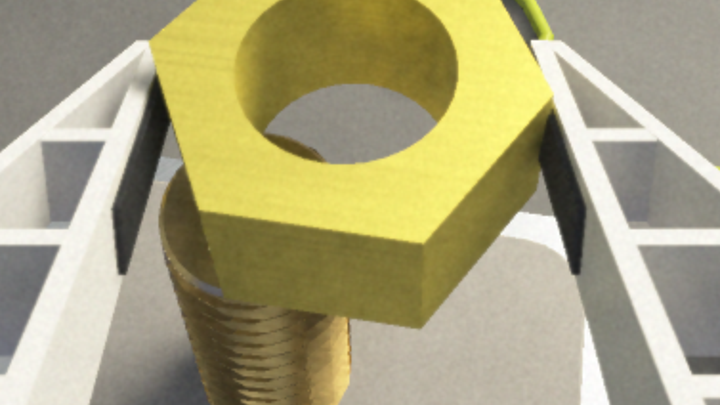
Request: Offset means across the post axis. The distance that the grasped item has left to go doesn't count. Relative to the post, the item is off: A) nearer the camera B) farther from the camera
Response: B
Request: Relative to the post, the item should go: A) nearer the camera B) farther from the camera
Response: A
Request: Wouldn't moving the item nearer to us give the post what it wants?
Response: Yes
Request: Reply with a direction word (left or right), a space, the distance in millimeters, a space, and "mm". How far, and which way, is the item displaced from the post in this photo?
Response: right 12.7 mm
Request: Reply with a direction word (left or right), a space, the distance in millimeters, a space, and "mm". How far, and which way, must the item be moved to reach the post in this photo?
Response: left 12.7 mm
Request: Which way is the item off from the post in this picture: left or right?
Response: right
